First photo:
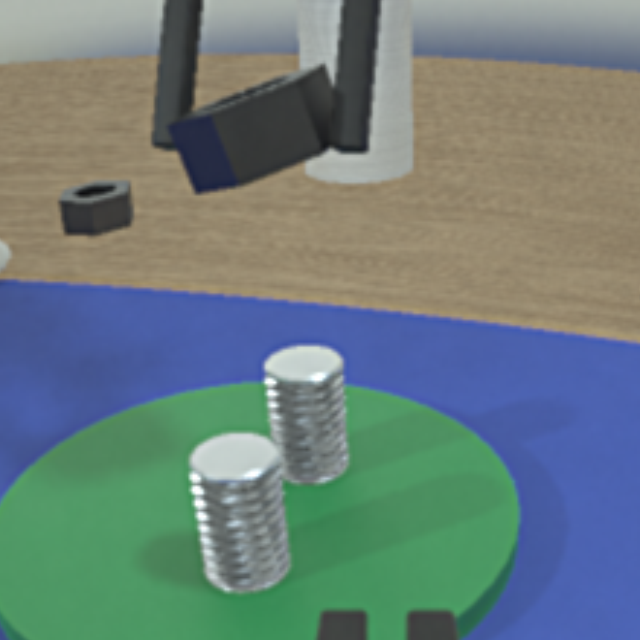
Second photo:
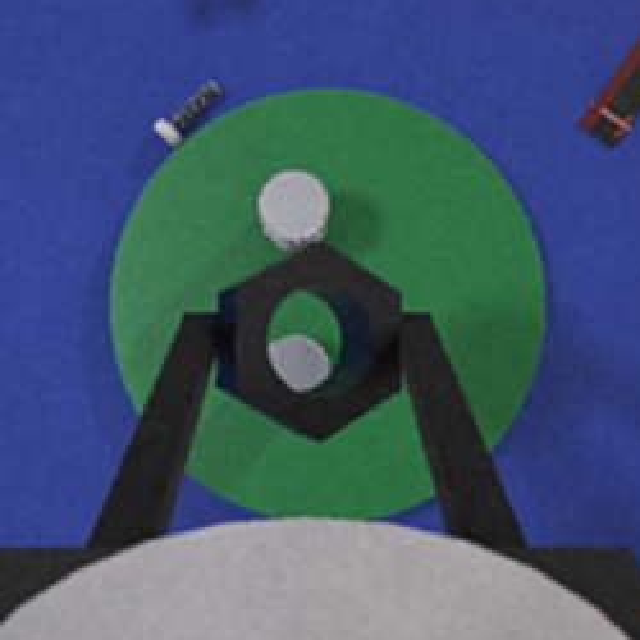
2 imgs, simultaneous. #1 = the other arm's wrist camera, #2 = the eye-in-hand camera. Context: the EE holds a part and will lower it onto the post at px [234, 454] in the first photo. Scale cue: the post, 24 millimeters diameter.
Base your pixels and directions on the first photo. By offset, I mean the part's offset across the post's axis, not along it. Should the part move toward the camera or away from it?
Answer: toward
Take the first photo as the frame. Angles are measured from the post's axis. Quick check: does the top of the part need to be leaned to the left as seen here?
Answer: No.
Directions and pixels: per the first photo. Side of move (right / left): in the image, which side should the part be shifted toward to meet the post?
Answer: Left
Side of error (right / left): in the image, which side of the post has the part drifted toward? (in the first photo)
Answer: Right
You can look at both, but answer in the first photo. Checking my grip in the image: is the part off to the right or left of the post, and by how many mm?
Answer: Right, 17 mm
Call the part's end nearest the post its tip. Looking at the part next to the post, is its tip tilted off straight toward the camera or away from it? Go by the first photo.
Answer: Its tip is tilted off toward the camera.
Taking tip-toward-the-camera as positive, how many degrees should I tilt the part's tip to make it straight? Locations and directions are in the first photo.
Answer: -8 degrees
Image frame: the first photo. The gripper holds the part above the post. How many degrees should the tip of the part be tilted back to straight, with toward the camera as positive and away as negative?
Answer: -8°
